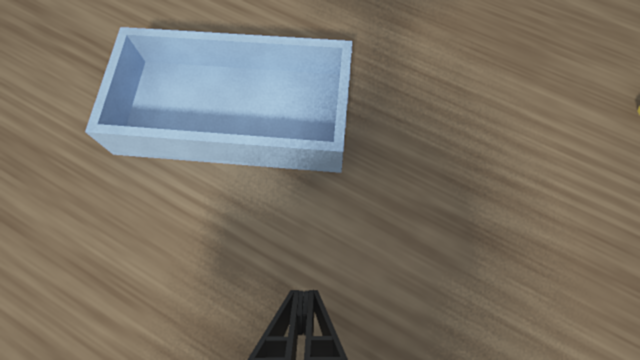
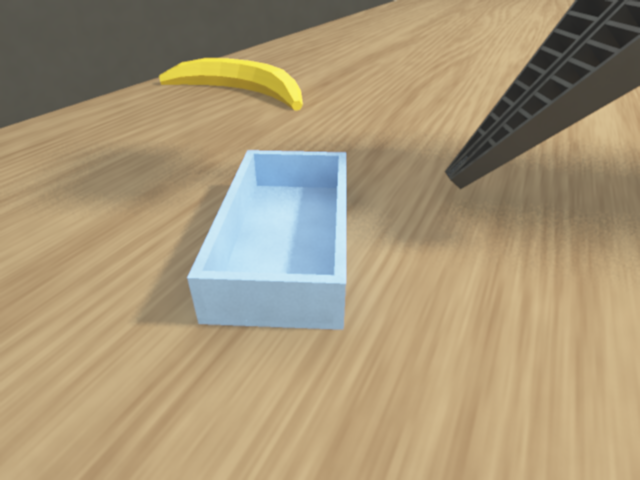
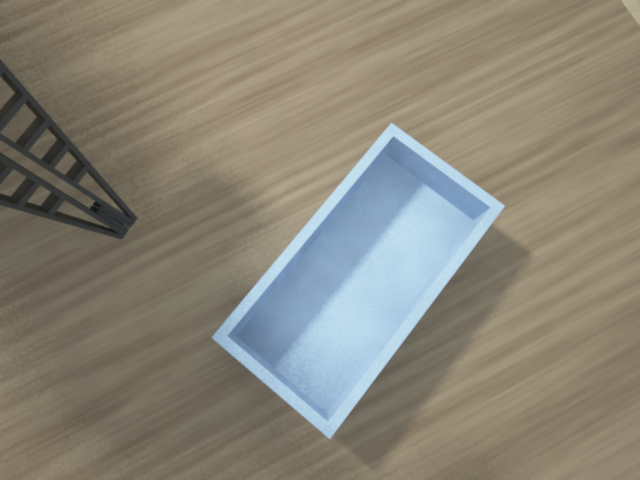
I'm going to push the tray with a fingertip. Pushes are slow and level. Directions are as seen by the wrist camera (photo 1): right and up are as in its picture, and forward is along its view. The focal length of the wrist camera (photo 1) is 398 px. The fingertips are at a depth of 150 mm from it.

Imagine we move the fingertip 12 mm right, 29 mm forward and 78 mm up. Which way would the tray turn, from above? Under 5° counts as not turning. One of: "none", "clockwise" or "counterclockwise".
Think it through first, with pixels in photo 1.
The push goes from [304, 299] to [334, 108].
In photo 1, it goes mostly up.
The center of mass is at [231, 103]. Projected to the push's height, it's at [229, 97].
The push's line passes right of the center of mass.
Pushing up, right of the center of mass, turns it counterclockwise.
Answer: counterclockwise

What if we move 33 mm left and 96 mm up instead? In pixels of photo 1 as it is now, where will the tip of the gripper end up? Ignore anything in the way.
[217, 46]

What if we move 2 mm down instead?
[304, 305]

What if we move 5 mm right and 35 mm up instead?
[318, 206]
